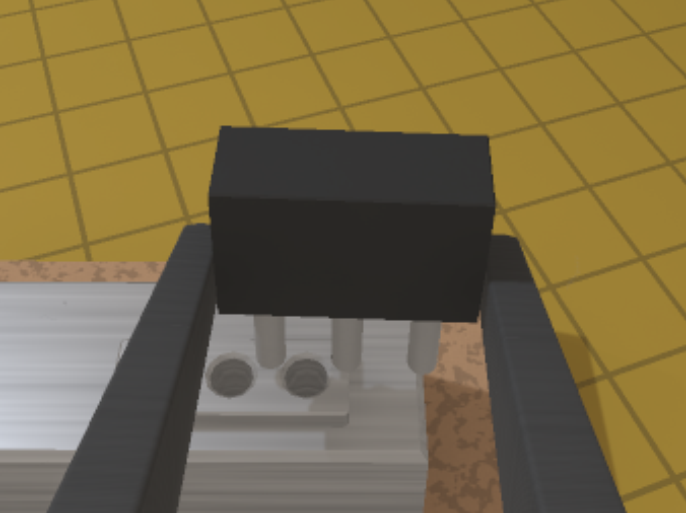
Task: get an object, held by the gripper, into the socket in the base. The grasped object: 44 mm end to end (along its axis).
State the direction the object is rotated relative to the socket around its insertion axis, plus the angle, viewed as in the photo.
clockwise, 1.8°
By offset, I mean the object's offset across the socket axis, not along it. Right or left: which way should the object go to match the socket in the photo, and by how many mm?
Left, 18 mm
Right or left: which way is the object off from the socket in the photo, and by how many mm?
Right, 18 mm
